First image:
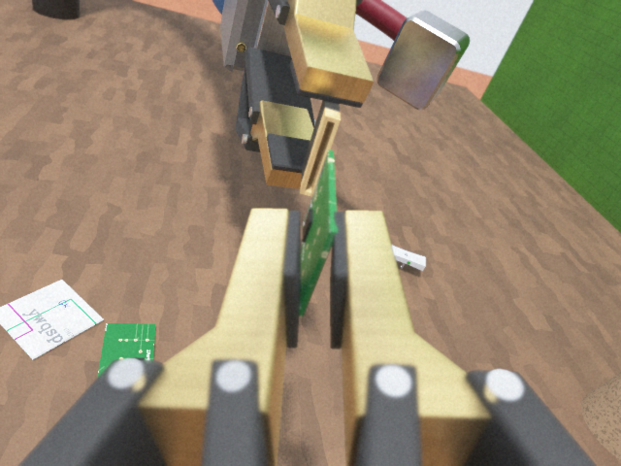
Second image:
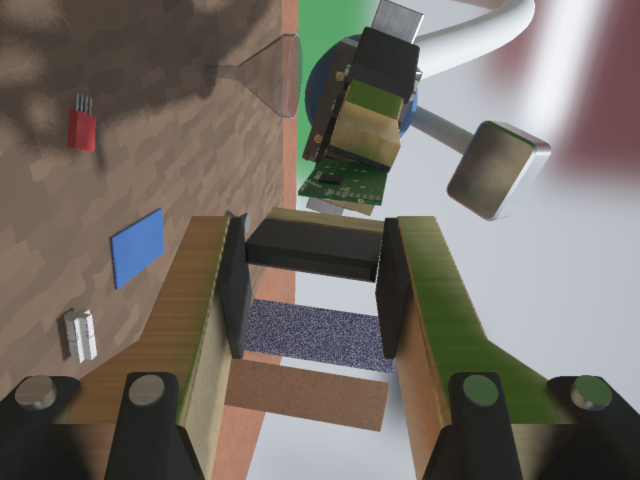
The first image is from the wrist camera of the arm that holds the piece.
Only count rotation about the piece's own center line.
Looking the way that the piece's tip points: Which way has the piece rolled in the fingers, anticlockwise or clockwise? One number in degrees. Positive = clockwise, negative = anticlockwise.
+16
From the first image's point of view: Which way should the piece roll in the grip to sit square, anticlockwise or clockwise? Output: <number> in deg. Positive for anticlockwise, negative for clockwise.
+16
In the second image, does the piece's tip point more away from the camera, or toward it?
Toward
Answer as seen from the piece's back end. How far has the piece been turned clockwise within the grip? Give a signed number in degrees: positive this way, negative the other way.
+16
